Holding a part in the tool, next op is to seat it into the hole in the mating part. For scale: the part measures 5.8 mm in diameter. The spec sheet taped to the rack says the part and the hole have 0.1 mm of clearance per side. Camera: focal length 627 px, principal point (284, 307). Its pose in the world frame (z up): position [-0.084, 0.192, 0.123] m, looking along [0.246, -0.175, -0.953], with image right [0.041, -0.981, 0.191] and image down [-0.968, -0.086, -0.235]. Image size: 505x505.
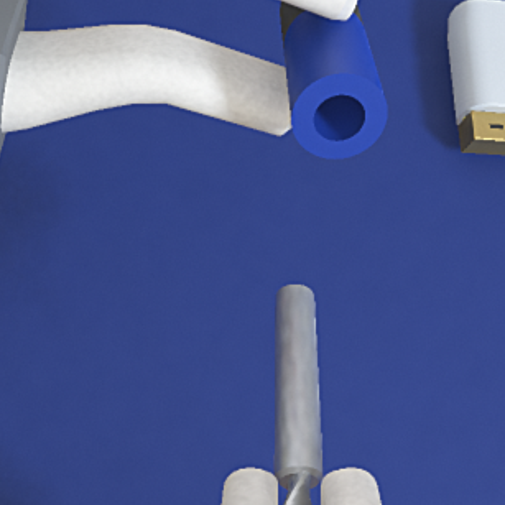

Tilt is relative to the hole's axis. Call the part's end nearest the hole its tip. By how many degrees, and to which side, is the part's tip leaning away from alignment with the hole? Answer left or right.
3 degrees, right
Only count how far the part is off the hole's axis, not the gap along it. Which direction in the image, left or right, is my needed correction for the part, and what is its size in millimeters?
Right, 8.6 mm
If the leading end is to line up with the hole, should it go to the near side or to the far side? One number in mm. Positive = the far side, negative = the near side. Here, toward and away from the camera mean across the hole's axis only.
-27.7
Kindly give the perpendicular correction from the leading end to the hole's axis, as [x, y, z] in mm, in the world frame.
[13.4, 0.6, 25.7]
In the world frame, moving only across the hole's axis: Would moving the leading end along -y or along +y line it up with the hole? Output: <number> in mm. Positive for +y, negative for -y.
0.6
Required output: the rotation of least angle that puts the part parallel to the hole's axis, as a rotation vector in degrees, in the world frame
[1, 1, 2]
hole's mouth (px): (339, 118)
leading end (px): (294, 294)
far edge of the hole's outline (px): (341, 140)
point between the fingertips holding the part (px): (299, 500)
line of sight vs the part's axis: 48°
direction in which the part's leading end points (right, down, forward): [-0.01, -0.75, 0.66]
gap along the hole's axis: 1.2 mm
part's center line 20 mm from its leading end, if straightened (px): (304, 410)
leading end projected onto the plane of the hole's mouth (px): (294, 288)
